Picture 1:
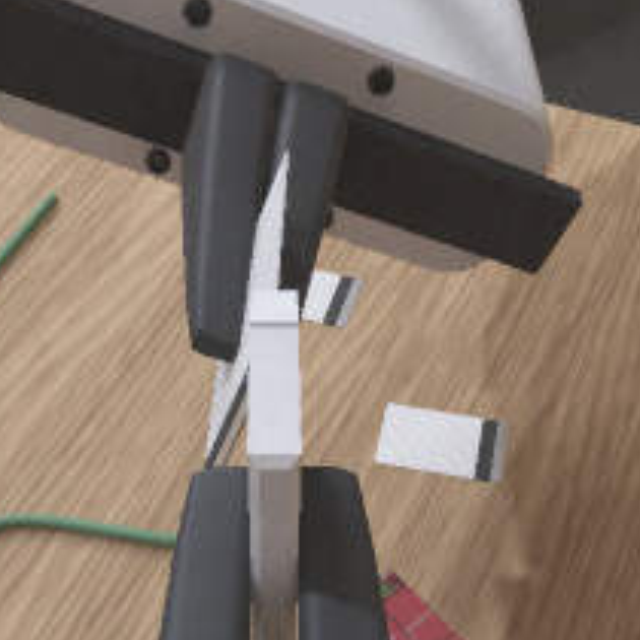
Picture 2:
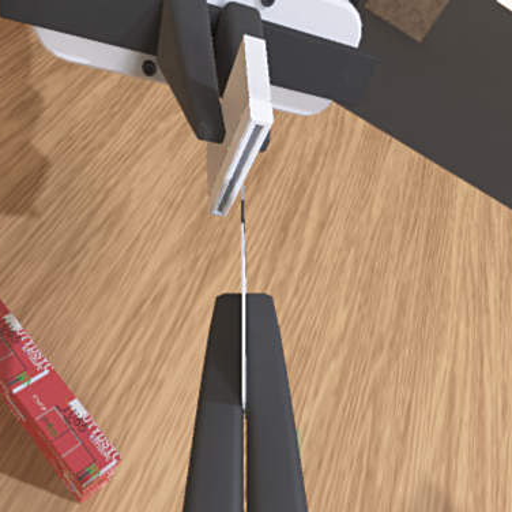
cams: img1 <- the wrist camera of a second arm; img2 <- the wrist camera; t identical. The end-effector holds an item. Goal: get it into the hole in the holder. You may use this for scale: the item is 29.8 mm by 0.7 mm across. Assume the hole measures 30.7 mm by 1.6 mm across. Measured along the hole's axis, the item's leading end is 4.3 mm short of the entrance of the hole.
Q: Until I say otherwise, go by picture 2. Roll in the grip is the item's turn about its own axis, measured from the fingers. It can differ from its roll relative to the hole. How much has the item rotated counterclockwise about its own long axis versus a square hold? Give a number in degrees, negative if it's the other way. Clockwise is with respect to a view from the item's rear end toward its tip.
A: +1
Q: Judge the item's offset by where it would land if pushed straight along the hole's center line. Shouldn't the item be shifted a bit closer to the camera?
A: Yes
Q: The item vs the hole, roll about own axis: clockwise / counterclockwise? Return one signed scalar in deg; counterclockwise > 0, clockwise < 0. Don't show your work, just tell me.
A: +20
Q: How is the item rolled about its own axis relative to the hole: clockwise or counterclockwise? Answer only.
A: counterclockwise
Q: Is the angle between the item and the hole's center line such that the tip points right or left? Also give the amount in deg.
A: right, 3°
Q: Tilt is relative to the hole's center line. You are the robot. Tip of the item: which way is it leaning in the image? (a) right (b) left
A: a
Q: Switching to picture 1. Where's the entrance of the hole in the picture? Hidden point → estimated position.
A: (274, 407)
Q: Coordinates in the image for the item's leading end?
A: (231, 448)
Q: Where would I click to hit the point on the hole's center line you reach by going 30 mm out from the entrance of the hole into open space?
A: (274, 251)
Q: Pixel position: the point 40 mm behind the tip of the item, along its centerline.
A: (251, 263)
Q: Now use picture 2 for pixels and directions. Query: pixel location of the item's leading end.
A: (243, 222)
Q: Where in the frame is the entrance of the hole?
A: (236, 175)
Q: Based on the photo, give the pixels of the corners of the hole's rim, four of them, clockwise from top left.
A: (255, 125), (263, 126), (221, 213), (215, 212)
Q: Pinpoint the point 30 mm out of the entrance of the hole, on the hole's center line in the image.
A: (243, 292)
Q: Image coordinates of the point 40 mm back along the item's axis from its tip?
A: (244, 373)
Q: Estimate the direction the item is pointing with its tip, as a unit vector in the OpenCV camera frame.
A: [0.00, -0.94, 0.33]
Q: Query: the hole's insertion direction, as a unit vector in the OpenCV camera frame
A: [-0.06, -0.94, 0.34]
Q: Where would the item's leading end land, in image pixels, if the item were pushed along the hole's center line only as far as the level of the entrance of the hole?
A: (242, 208)
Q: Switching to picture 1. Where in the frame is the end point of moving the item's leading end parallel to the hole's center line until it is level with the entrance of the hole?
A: (230, 473)
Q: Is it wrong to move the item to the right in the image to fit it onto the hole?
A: No
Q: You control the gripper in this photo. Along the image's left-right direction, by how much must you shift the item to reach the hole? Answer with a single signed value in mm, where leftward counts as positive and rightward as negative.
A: -5 mm
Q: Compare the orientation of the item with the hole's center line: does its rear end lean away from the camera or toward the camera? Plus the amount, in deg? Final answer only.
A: away, 1°
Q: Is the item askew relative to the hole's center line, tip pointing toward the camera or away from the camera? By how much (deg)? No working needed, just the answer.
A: toward, 1°
